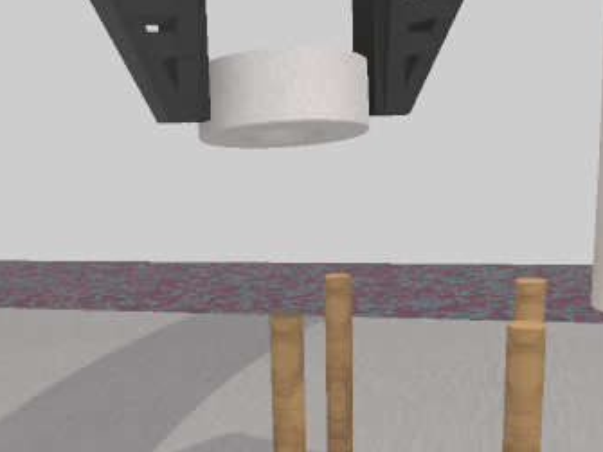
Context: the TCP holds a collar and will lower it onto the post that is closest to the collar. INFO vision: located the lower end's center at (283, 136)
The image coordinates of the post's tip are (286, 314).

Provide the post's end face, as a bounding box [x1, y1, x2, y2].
[269, 311, 303, 318]

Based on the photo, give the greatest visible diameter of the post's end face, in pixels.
34 px

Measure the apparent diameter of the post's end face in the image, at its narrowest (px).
7 px

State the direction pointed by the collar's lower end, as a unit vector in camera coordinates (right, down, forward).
[0.05, 1.00, 0.07]

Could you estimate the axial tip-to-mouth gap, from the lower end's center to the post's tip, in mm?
31.4 mm

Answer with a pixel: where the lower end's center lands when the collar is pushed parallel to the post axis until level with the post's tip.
(288, 316)

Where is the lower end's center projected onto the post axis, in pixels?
(281, 136)

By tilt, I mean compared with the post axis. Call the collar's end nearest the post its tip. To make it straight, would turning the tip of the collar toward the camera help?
No

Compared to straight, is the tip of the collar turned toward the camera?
Yes
